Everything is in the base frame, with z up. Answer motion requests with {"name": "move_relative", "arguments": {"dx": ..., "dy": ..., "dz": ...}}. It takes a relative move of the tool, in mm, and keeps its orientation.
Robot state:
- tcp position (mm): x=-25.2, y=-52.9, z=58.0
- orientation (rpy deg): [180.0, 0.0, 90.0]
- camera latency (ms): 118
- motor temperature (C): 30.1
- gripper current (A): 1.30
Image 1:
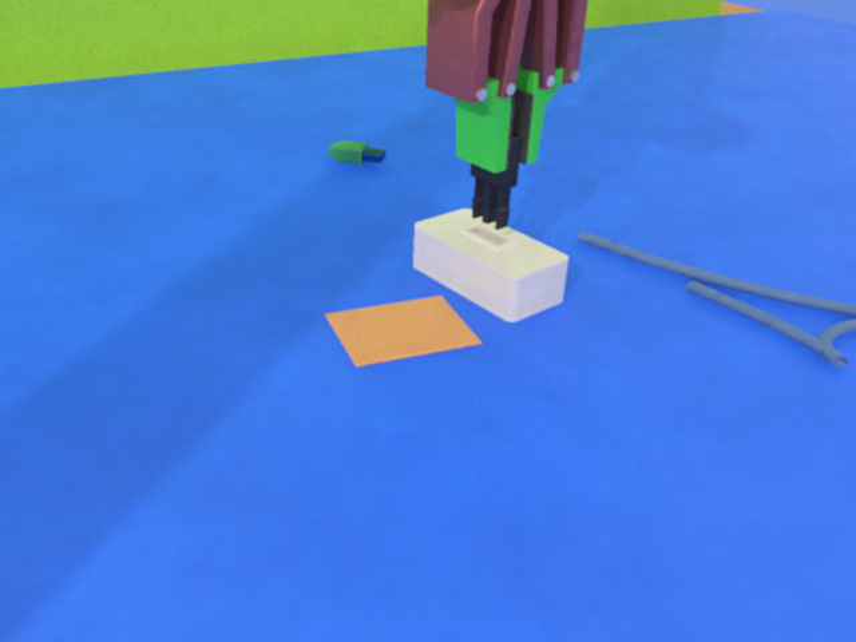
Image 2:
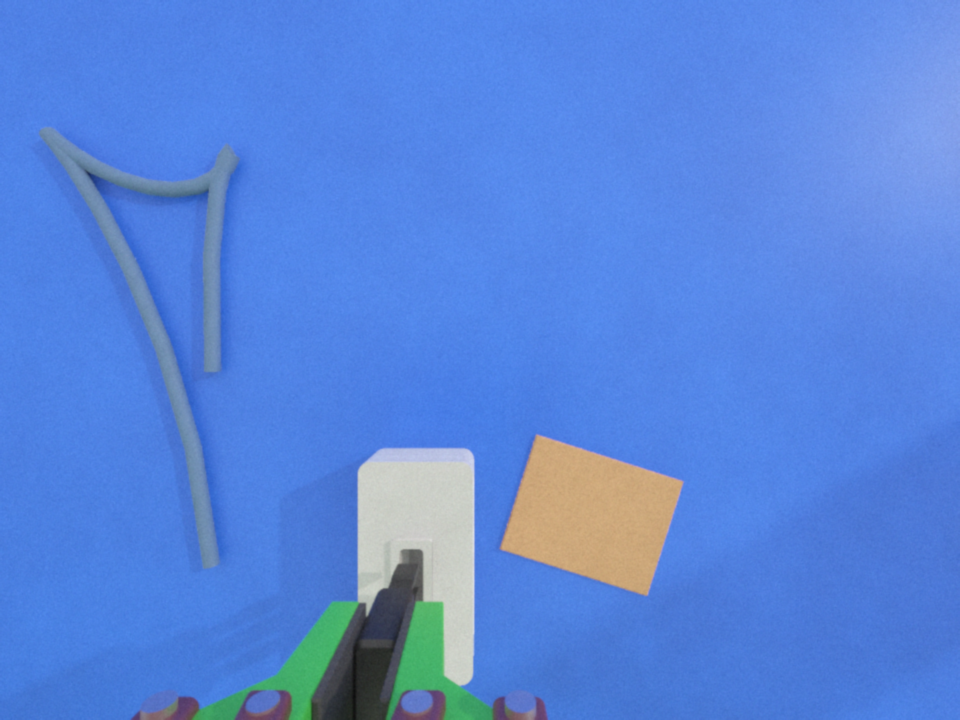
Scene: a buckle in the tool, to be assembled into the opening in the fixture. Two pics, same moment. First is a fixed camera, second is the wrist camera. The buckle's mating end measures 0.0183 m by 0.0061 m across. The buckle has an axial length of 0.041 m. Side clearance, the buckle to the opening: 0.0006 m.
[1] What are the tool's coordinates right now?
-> x=-25.2, y=-52.9, z=58.0
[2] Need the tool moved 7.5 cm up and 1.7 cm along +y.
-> {"name": "move_relative", "arguments": {"dx": 0.0, "dy": 17.0, "dz": 75.0}}
